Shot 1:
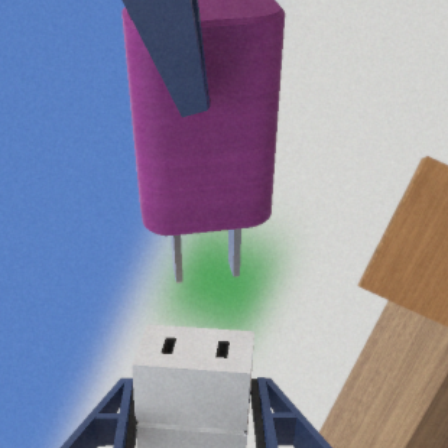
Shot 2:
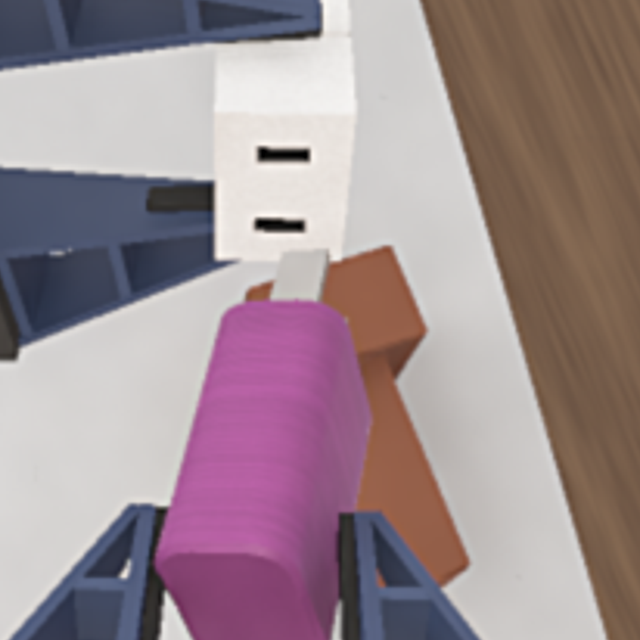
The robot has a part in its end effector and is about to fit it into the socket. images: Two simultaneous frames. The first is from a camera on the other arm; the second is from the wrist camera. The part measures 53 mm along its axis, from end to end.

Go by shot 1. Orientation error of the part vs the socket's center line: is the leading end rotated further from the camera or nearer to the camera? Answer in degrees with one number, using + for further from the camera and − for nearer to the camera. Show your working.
If it were straight, the part would be seen about 66° from end-on
It's seen about 55° from end-on
Its tail end leans 66 - 55 = 11° nearer to the camera, so its leading end points further from the camera
Answer: 11
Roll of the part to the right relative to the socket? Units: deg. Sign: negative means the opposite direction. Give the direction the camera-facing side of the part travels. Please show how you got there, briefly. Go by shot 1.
Across its leading end, its midline runs from (174, 275) to (237, 269)
Matched to the socket, that would run from (174, 270) to (237, 274)
So it's rolled about 15° to the right
Answer: 15
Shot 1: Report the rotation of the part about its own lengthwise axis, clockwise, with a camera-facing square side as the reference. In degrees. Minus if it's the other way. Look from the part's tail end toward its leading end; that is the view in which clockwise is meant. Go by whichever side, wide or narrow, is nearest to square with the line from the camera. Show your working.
Across its leading end, its midline runs from (174, 275) to (237, 269)
Square to the camera, that would run from (174, 273) to (237, 271)
So it's rolled about 9° anticlockwise
Answer: -9
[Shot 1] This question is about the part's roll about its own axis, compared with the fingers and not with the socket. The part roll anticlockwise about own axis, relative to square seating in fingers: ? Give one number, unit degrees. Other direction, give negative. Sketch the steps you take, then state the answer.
Across its leading end, its midline runs from (174, 275) to (237, 269)
Square in the fingers, that would run from (174, 271) to (237, 274)
So it's rolled about 15° anticlockwise
Answer: 15
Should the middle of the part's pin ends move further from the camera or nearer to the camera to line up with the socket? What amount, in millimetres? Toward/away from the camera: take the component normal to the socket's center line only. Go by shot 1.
4.3 mm nearer
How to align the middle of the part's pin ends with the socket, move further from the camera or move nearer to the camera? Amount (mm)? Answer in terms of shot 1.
4.3 mm nearer
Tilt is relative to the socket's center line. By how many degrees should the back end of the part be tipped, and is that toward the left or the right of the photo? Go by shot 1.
2°, toward the right.
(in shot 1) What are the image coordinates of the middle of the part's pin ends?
(205, 272)
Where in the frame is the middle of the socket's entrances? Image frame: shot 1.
(195, 347)
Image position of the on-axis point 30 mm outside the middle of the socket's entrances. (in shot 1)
(196, 223)
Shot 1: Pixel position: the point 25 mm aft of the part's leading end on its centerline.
(204, 166)
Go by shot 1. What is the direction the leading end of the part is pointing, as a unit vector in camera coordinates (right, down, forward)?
[0.03, 0.70, 0.71]
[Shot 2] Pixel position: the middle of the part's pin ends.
(316, 287)
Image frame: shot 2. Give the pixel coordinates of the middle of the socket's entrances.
(281, 191)
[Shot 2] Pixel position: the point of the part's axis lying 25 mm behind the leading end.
(284, 429)
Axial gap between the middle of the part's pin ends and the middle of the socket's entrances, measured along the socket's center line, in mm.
17.0 mm
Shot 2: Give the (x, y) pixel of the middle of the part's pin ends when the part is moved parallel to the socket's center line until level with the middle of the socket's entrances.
(312, 200)
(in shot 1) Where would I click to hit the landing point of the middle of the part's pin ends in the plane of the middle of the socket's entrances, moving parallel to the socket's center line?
(204, 338)
